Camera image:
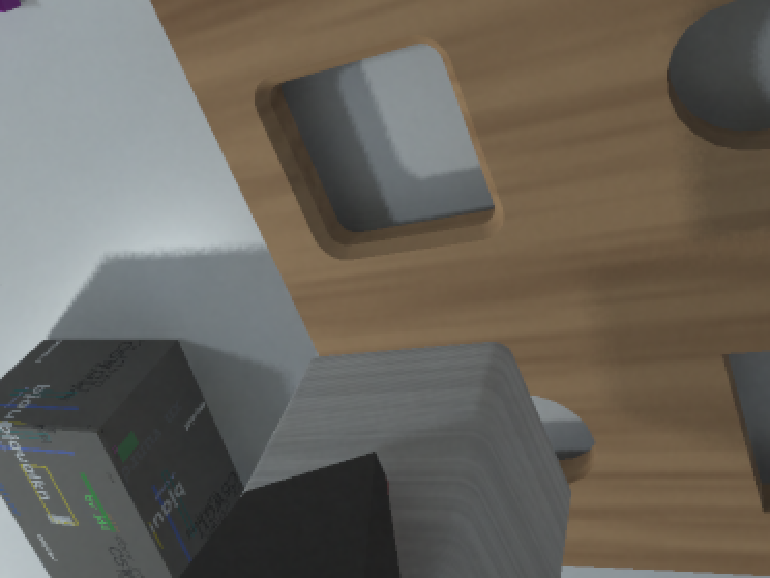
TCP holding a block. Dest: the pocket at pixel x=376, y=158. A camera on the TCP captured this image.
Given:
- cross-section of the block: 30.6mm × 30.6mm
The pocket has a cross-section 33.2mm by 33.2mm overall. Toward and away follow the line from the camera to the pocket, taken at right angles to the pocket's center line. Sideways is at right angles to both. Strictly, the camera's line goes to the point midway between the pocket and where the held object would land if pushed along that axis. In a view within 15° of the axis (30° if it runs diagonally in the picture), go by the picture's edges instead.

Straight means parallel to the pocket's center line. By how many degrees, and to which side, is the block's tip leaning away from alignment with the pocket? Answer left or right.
4 degrees, left
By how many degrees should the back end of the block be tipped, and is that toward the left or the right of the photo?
4°, toward the left.
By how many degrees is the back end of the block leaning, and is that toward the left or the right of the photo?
4°, toward the right.
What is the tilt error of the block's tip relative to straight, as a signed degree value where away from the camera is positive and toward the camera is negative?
-4°
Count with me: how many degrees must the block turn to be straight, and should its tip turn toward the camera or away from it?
4 degrees, away from the camera.
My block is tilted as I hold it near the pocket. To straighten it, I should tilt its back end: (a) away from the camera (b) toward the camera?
b
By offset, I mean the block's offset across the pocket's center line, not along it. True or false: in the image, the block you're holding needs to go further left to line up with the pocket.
True
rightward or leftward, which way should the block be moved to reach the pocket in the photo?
leftward
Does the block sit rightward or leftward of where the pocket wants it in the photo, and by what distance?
Rightward, 29 mm
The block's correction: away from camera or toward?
Toward the camera.
